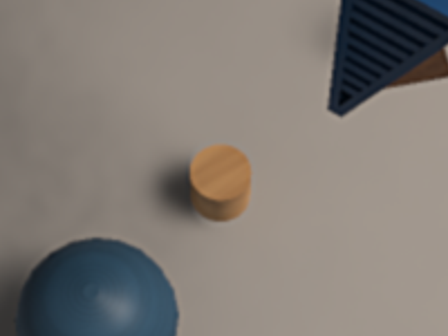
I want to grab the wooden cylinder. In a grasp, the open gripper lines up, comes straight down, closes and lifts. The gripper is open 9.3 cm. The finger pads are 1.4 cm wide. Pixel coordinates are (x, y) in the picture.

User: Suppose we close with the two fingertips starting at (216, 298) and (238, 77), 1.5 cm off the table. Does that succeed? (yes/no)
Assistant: yes
